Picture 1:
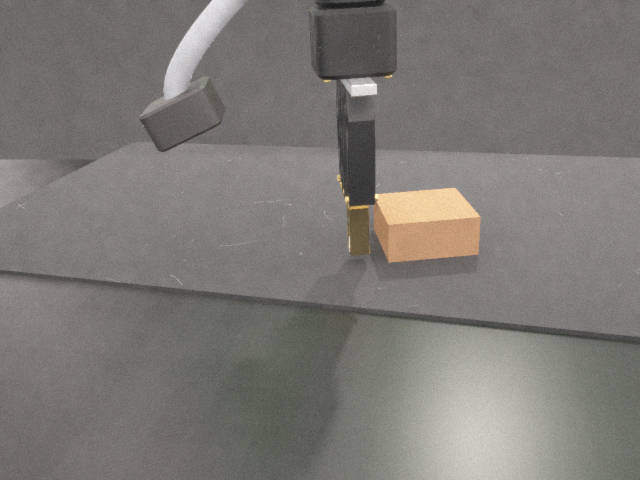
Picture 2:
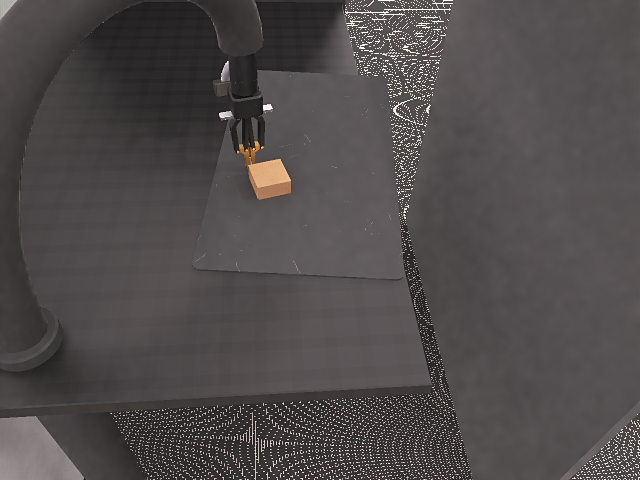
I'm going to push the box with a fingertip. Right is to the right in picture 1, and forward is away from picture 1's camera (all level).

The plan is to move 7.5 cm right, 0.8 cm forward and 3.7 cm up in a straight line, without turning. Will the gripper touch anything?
Yes.
